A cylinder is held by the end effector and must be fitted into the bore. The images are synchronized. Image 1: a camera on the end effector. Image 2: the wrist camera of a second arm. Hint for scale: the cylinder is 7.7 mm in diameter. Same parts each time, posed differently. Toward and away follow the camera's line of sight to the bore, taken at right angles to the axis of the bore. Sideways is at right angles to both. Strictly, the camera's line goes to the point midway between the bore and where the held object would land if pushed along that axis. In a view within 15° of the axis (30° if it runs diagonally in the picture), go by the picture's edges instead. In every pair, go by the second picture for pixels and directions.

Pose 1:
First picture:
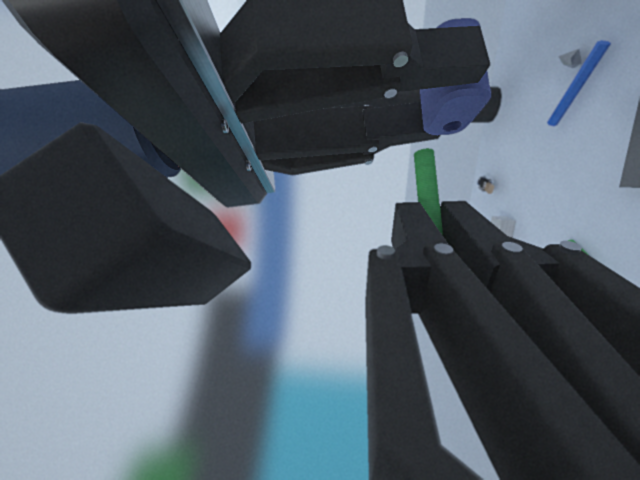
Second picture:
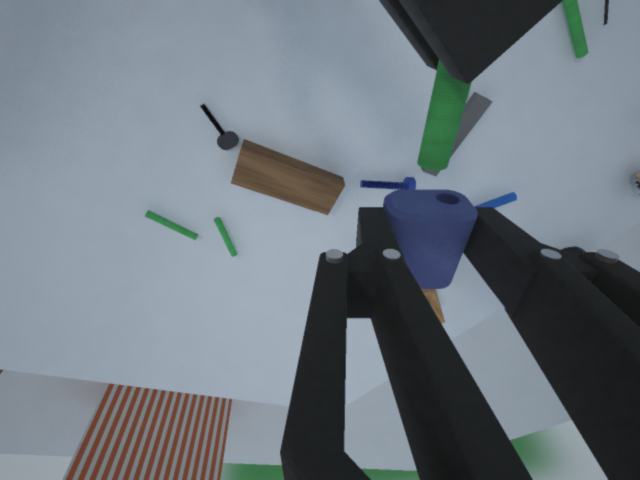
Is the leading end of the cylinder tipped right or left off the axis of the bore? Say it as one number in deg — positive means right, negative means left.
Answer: 0
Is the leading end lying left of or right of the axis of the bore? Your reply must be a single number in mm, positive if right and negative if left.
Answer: -7.0
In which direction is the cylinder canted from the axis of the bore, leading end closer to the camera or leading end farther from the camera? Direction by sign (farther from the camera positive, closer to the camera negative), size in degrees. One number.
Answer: 0
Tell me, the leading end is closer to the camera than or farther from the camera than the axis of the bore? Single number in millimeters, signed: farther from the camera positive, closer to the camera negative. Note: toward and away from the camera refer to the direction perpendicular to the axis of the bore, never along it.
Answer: -26.2
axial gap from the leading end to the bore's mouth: 21.8 mm

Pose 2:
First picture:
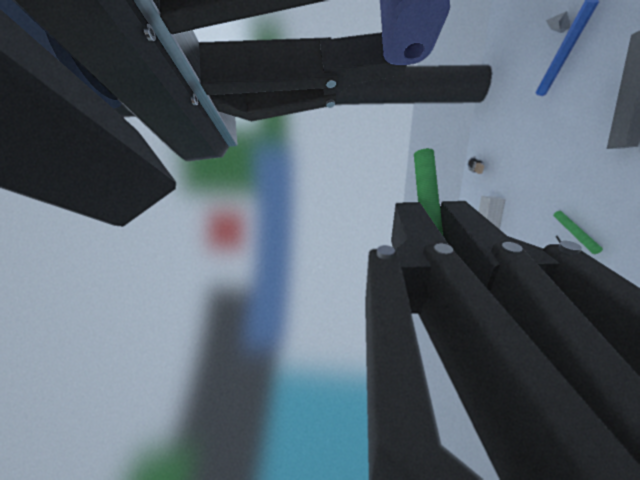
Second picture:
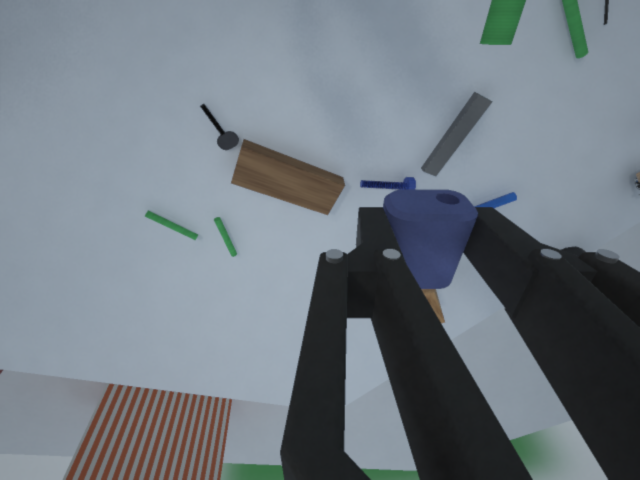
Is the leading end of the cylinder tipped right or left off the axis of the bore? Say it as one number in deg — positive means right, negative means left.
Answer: 0
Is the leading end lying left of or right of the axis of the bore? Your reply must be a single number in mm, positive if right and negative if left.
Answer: 0.0
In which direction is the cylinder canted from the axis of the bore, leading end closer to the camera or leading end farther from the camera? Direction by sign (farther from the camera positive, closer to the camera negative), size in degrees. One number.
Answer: 0
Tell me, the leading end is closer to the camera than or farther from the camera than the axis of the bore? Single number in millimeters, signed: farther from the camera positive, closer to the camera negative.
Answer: 0.0
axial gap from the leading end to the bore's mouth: 46.6 mm

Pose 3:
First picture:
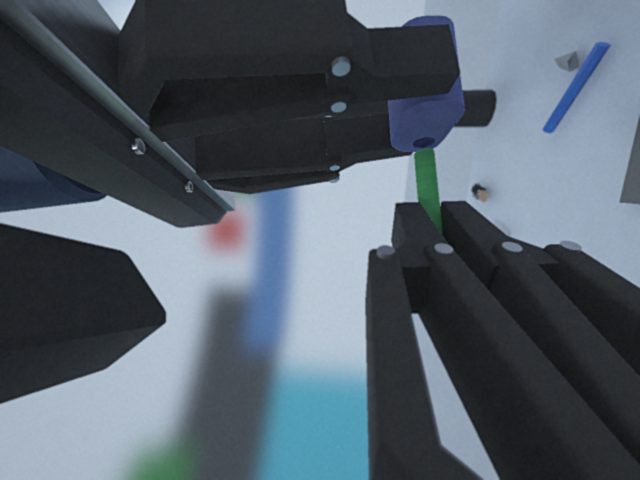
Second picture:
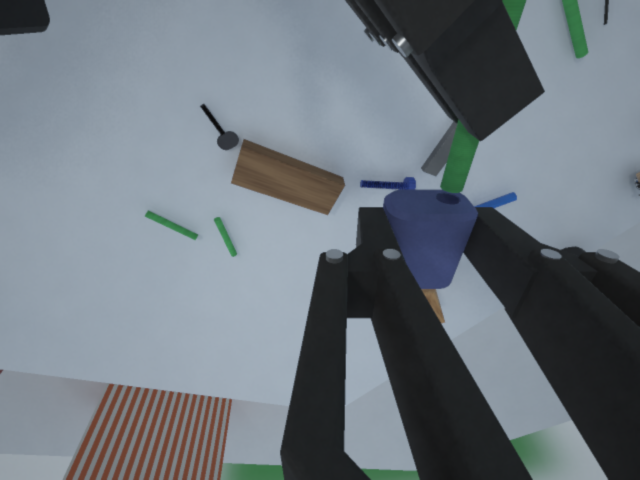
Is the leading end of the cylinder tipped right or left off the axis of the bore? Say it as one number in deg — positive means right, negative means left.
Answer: 0
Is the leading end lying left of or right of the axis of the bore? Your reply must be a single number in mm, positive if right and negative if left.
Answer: 0.1
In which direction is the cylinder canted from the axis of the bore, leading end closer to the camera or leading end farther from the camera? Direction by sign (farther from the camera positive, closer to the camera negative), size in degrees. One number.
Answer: 0
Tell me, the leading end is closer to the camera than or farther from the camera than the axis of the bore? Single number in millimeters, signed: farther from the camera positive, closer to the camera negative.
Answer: -0.1
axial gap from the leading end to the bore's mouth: 4.3 mm

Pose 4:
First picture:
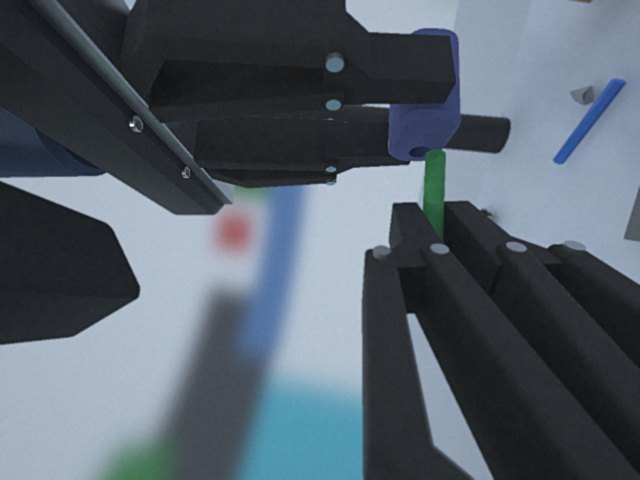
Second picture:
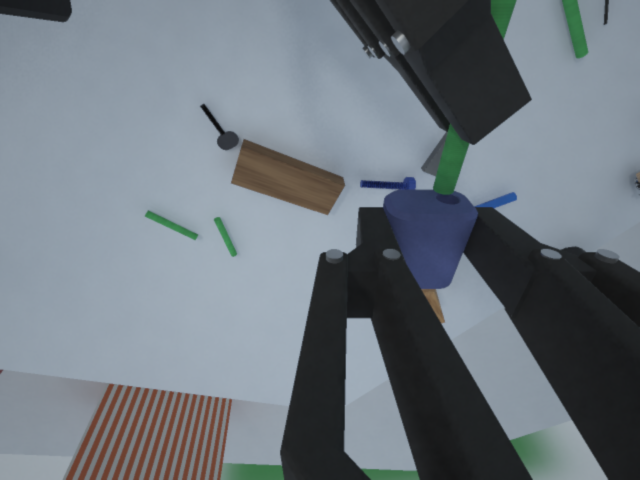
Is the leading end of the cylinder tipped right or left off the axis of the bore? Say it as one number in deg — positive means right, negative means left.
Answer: -1
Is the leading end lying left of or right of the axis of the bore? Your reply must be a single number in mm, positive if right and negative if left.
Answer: -2.5
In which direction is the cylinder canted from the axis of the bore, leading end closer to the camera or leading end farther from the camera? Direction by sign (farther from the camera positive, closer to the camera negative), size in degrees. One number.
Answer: 2
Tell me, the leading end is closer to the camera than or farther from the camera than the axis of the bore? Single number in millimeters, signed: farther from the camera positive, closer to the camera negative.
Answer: 5.8
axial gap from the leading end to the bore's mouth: 0.3 mm
